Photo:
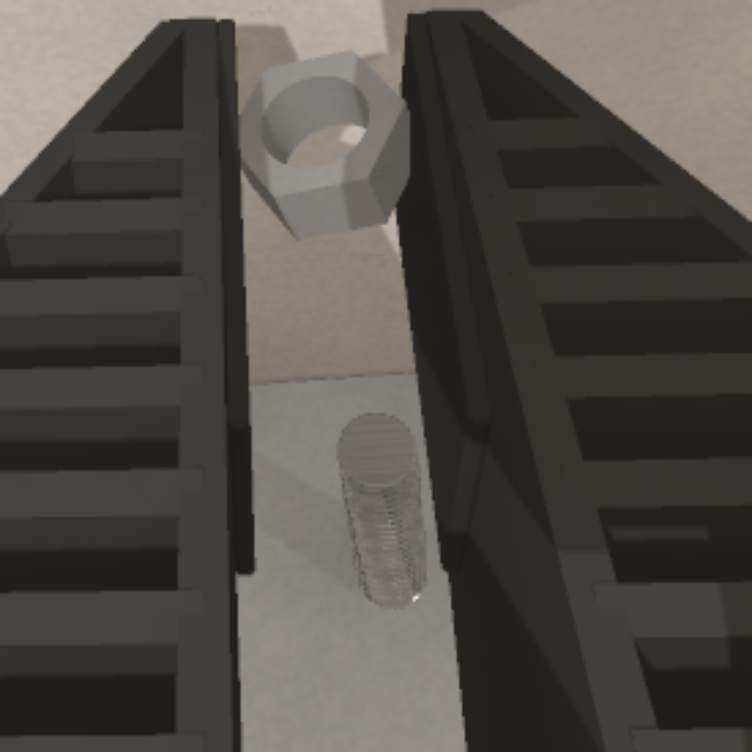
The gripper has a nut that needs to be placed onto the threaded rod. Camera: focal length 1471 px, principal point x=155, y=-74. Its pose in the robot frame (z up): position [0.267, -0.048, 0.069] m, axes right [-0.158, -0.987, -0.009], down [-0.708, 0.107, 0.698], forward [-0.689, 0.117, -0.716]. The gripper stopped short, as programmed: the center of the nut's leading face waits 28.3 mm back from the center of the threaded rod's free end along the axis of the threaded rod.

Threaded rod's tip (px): x=376, y=448
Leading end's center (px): x=336, y=168
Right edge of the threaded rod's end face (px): x=416, y=444
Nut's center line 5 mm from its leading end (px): x=314, y=121
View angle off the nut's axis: 37°
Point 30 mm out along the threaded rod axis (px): x=349, y=213
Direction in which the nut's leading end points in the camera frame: [0.34, 0.67, 0.66]
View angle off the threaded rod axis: 26°
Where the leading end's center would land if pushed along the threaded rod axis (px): x=364, y=391
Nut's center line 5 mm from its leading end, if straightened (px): x=330, y=119

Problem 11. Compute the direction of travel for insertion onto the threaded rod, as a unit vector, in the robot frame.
[-1.00, 0.00, 0.00]

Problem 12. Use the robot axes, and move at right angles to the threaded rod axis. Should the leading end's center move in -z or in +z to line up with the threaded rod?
+z

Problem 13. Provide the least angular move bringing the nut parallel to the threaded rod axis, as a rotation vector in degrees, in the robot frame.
[0, 1, -11]

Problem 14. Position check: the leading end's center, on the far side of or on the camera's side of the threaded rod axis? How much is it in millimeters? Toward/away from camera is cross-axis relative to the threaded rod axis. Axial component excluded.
4.5 mm to the far side

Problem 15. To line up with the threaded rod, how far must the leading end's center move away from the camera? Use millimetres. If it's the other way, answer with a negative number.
-4.5

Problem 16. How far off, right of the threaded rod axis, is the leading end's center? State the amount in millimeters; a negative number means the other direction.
-0.4

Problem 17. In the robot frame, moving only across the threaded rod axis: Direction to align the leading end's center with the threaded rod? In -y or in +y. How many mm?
0.5 mm -y
